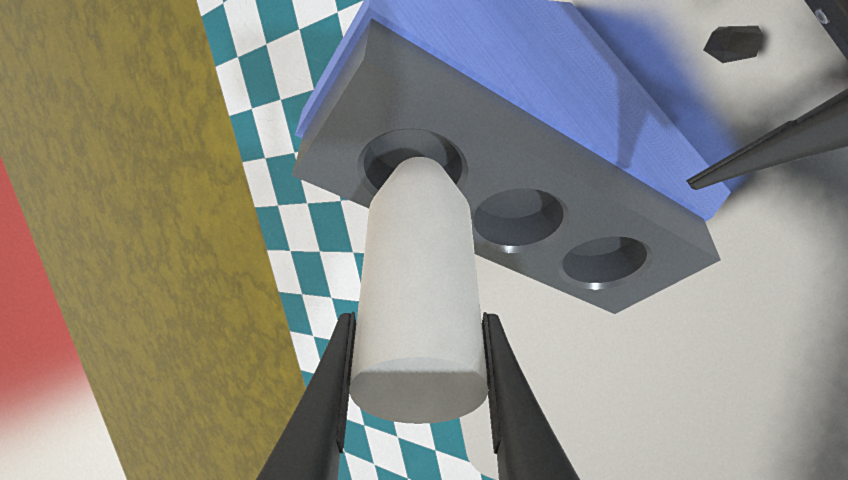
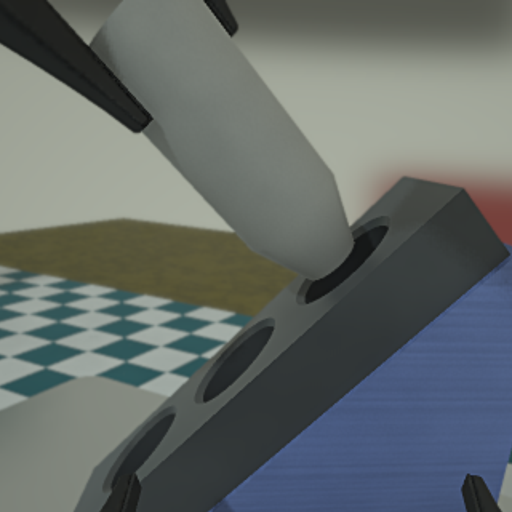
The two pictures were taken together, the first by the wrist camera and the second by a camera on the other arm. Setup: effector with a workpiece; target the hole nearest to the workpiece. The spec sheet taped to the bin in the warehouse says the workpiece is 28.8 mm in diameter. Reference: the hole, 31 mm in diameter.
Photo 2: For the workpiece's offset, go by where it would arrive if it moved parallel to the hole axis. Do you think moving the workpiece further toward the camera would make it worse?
Yes
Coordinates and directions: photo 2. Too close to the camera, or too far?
Too close.
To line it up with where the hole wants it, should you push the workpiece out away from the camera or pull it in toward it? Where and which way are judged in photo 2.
Push out
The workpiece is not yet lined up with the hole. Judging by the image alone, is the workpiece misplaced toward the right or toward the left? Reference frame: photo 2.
Toward the left
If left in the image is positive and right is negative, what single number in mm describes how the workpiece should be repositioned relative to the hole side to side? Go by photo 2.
-1.9 mm
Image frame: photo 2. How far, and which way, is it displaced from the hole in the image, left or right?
1.9 mm left
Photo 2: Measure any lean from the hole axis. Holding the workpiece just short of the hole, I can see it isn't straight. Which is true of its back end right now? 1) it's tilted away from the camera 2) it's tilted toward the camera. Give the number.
2
